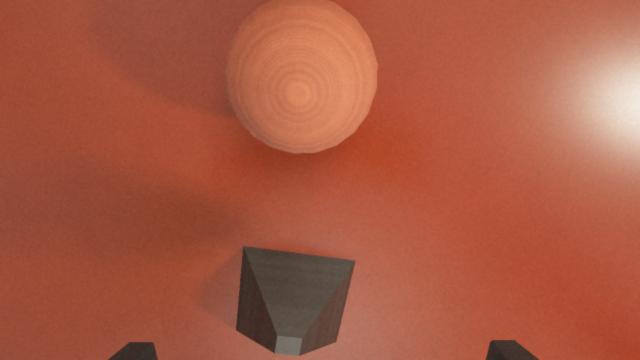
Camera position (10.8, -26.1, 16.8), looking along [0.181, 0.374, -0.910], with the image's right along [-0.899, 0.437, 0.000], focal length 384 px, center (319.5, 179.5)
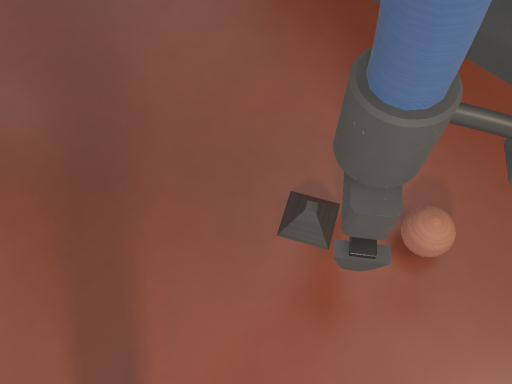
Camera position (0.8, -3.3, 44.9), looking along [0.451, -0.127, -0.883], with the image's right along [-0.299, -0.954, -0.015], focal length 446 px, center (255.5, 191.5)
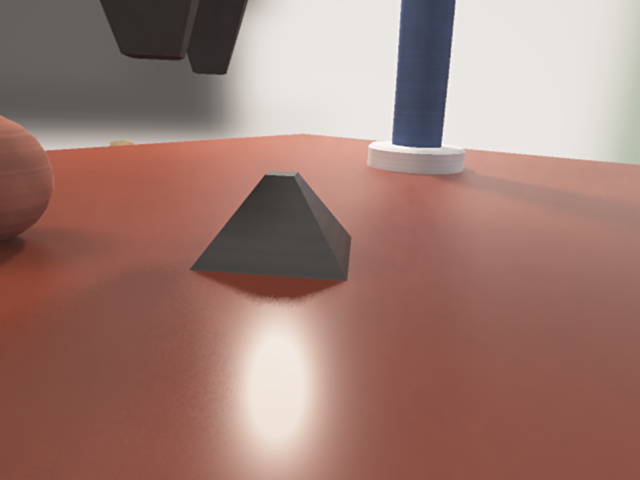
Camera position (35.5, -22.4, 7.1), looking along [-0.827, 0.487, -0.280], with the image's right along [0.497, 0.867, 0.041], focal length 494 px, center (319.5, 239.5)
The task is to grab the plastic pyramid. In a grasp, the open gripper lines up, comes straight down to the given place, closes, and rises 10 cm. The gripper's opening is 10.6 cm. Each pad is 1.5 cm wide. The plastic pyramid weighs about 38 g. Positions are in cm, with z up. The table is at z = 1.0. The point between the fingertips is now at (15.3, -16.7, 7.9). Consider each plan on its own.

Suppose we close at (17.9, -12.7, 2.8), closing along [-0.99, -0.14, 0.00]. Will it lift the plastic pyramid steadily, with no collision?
No

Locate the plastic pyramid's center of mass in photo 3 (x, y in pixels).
(280, 228)

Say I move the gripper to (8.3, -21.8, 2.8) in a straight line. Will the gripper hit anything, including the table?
Yes.
